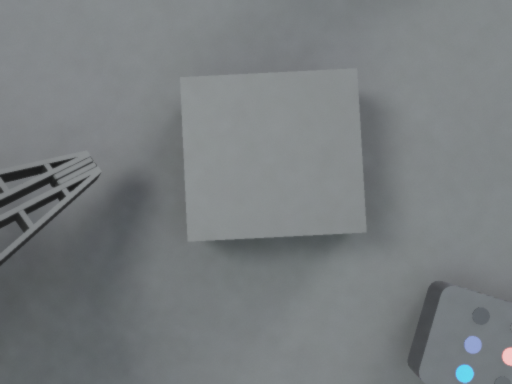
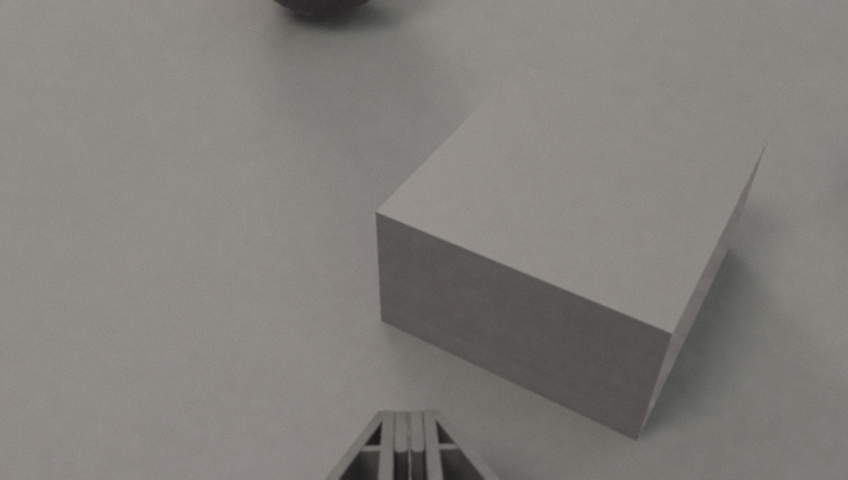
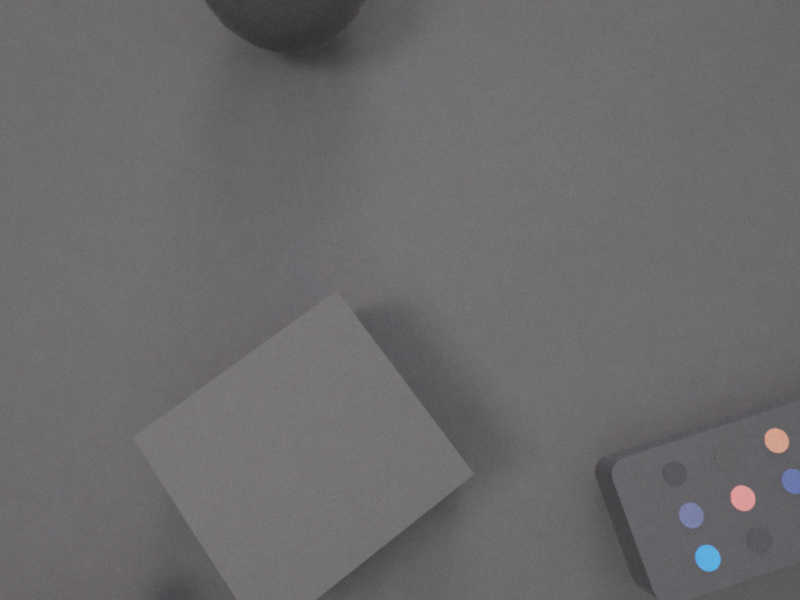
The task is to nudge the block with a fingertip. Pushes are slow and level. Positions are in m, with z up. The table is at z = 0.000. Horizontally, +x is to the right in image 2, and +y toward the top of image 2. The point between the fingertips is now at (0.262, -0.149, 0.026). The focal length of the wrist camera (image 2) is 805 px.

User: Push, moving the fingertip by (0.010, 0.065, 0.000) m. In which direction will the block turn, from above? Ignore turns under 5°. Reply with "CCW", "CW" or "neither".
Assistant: CW

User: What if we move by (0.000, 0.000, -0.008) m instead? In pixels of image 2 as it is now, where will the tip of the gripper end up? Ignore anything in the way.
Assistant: (409, 460)

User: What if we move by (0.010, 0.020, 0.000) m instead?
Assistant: (463, 342)

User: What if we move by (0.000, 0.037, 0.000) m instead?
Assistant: (411, 276)

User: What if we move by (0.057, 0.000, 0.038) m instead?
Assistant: (827, 274)
